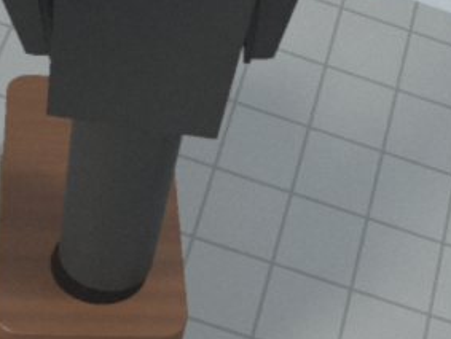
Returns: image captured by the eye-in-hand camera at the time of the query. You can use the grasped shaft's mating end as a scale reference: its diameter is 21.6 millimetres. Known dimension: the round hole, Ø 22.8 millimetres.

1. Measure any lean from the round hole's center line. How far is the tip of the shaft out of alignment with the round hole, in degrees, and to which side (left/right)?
2 degrees, left

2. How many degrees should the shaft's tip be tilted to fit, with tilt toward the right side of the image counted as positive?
2°

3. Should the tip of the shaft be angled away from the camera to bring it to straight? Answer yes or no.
yes

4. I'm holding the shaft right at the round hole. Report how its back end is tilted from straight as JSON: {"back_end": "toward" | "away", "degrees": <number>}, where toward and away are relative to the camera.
{"back_end": "away", "degrees": 2}

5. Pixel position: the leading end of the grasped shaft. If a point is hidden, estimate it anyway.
(105, 258)

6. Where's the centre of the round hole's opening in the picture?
(99, 264)

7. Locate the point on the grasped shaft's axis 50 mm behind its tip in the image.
(134, 86)

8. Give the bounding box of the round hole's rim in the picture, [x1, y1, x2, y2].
[50, 226, 148, 304]

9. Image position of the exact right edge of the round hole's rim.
(148, 270)

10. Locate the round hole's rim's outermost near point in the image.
(94, 304)

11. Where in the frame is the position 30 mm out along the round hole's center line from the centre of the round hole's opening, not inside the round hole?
(110, 175)

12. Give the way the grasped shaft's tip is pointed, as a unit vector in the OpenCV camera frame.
[-0.16, 0.61, 0.78]

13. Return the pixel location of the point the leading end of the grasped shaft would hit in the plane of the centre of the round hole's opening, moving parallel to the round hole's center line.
(104, 264)
